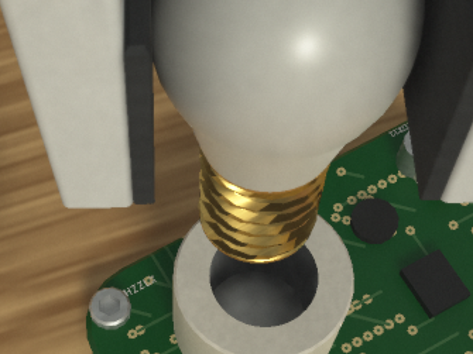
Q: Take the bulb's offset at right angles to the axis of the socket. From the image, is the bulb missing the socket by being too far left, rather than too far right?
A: Yes
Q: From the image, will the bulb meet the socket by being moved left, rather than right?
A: No
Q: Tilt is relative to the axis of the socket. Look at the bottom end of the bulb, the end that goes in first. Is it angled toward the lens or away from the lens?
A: toward
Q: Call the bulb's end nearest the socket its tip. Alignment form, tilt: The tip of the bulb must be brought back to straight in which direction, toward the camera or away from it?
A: The tip must be brought back 6° away from the camera.
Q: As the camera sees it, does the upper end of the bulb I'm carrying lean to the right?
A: No
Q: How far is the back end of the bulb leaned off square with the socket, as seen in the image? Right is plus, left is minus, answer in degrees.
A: -2°
